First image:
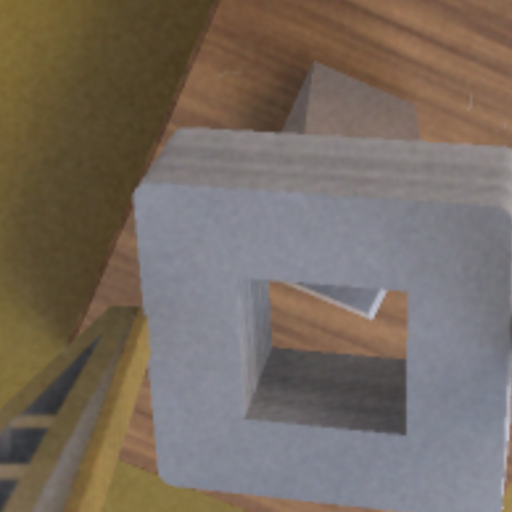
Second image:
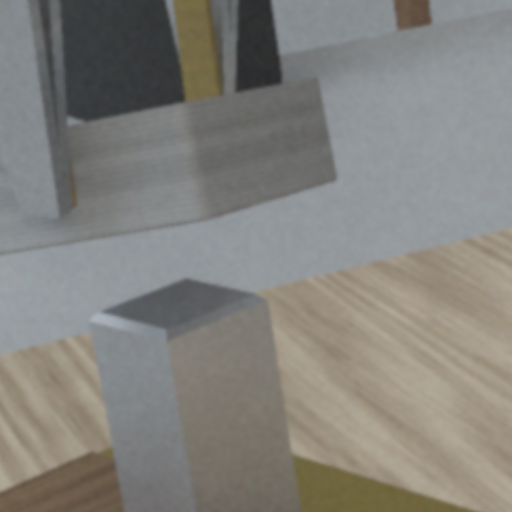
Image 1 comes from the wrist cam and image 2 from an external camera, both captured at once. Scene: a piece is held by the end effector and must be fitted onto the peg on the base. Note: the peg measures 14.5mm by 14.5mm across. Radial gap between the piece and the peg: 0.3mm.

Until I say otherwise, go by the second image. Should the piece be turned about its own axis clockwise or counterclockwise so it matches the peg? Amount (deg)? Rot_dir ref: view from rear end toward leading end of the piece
Clockwise, 24°

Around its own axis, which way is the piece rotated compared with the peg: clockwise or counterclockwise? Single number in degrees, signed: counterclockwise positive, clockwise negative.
24

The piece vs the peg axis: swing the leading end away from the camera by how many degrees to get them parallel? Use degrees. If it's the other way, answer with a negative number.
12

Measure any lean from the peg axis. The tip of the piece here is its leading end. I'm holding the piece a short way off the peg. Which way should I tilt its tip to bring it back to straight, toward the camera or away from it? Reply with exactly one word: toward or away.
away

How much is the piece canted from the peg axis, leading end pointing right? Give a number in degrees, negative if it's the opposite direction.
2

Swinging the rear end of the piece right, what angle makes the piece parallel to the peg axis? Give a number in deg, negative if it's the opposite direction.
2

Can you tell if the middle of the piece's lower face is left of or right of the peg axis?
Left

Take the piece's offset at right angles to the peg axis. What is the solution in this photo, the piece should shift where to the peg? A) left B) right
B
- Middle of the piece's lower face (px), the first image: (345, 288)
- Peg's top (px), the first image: (337, 239)
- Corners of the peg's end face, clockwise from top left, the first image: (306, 162), (419, 210), (368, 313), (257, 267)
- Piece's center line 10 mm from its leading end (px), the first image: (326, 346)
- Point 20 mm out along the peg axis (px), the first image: (334, 322)
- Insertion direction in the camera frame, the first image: [0.03, -0.28, 0.96]
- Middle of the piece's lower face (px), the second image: (149, 220)
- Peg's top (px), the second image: (176, 302)
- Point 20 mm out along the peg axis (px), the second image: (146, 129)
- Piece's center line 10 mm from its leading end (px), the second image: (130, 130)
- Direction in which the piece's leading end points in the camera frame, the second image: [0.19, 0.97, 0.13]
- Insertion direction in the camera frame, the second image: [0.13, 0.93, 0.33]
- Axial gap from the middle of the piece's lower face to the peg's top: 9.9 mm
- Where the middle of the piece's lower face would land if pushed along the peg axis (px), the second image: (164, 305)
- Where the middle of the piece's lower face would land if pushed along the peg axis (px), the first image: (345, 249)

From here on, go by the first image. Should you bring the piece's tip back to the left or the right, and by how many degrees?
The left, 9°

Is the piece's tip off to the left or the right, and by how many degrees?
The right, 9°
